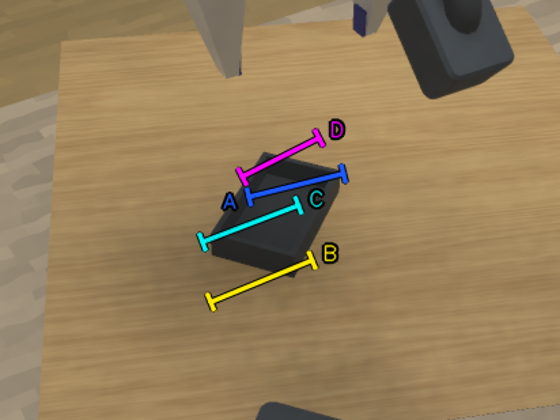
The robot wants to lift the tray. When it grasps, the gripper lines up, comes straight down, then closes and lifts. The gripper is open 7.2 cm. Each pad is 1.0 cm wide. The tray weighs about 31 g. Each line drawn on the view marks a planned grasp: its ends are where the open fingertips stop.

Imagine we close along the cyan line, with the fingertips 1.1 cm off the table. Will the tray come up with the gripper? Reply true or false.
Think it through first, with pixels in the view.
Open fingertips: (202, 242) and (298, 205)
Way in: clear.
The fingers overlap it by 0.8 cm from their tips.
Width at the pads: 1.7 cm
Once gripped, the pads press on it about 15° from head-on.
Weight: about 31 g
Center of mass: (278, 214), 4.6 cm horizontally from the middle of where it's gripped
The pads can hold that.
Answer: true
